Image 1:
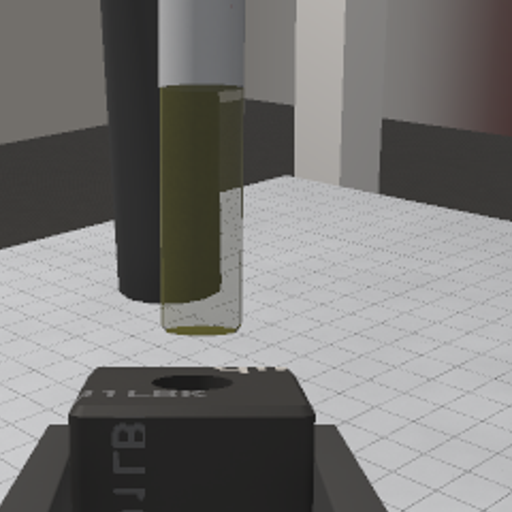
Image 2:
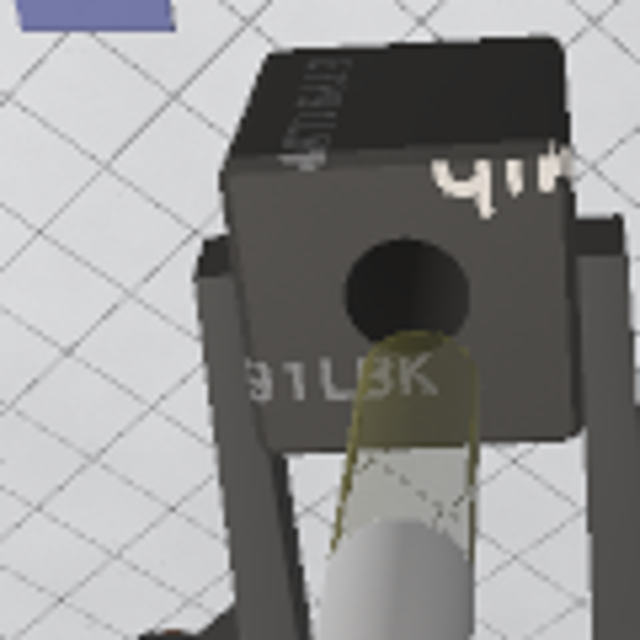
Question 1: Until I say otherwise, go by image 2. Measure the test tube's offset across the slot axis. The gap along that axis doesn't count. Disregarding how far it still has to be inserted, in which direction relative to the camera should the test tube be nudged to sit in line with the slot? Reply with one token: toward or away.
toward
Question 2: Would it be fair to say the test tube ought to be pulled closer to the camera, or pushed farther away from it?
pulled
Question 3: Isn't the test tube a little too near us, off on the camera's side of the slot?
No
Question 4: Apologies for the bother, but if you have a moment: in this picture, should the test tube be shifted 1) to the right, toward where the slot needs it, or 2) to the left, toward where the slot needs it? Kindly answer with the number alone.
2
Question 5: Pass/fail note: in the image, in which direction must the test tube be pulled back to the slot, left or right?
Left
